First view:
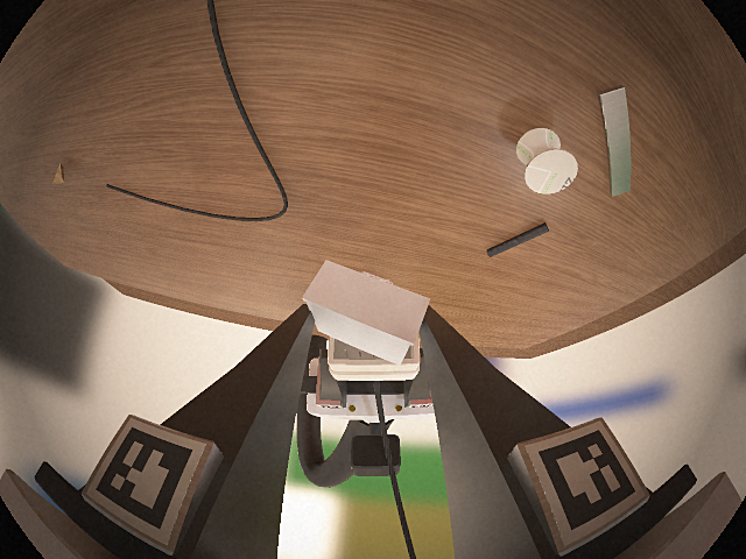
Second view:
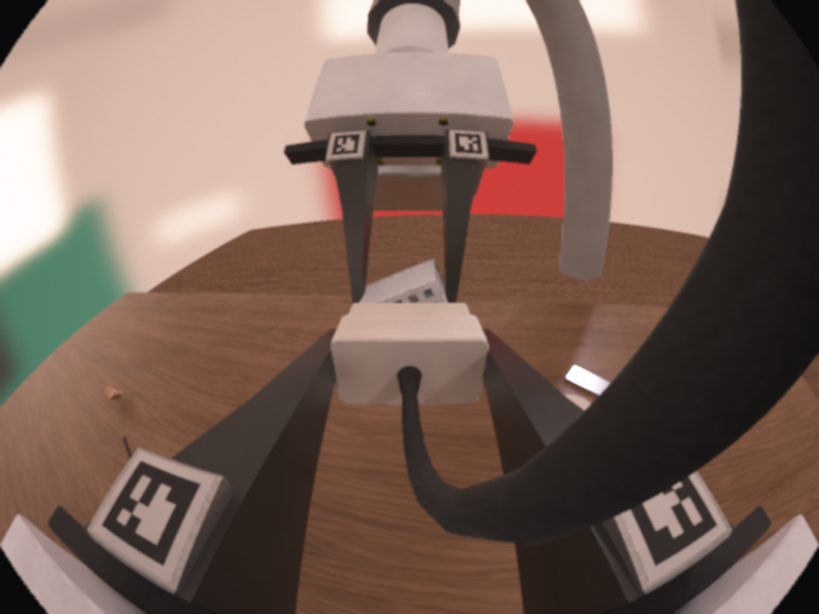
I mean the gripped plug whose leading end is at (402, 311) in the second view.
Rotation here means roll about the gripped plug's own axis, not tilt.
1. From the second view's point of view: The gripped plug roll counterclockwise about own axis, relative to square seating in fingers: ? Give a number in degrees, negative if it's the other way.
+23

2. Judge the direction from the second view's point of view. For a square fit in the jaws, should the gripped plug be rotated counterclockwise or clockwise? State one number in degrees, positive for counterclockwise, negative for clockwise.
-23

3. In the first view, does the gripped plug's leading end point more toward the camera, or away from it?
away
